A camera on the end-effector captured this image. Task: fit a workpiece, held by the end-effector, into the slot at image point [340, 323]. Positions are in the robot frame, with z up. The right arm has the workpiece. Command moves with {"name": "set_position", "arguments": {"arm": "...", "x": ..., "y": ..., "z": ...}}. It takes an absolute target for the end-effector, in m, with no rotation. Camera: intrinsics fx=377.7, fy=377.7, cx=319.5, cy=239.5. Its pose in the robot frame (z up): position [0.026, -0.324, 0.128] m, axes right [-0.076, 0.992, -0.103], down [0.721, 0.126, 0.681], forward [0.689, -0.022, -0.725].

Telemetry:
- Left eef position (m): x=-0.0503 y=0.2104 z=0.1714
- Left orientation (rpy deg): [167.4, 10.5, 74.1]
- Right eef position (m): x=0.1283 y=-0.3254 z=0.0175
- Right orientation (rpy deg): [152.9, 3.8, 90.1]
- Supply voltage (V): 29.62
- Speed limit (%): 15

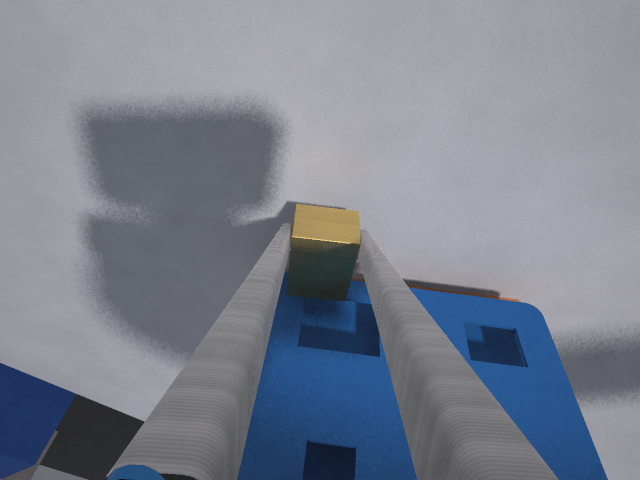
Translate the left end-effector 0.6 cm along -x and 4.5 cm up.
{"name": "set_position", "arguments": {"arm": "left", "x": -0.0563, "y": 0.2104, "z": 0.2164}}

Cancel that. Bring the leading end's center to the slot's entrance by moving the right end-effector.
{"name": "set_position", "arguments": {"arm": "right", "x": 0.1310, "y": -0.3134, "z": 0.0355}}
